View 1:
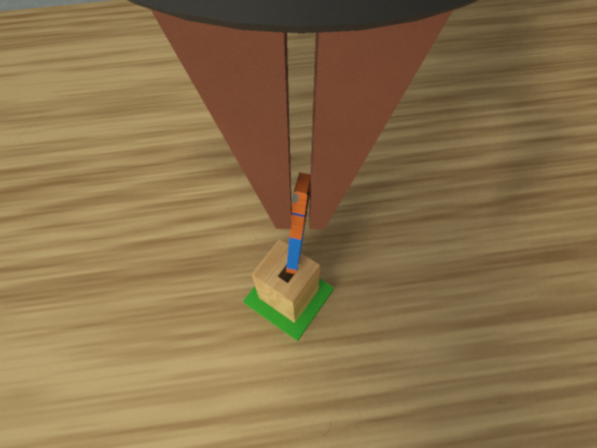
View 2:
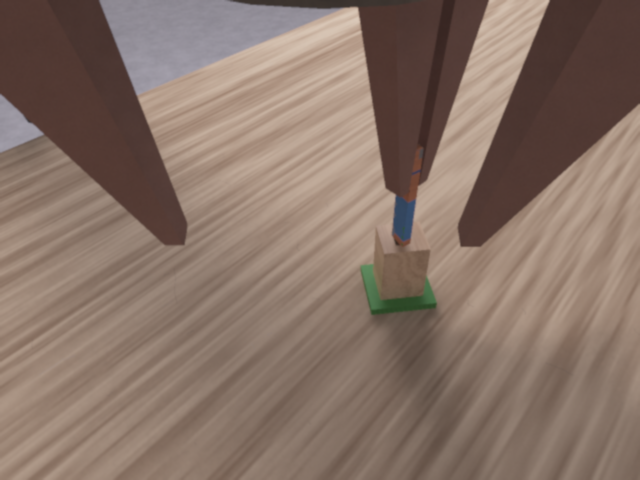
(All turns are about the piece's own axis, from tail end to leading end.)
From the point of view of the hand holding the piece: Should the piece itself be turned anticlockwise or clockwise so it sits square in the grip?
Anticlockwise
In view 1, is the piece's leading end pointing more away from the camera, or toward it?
Away
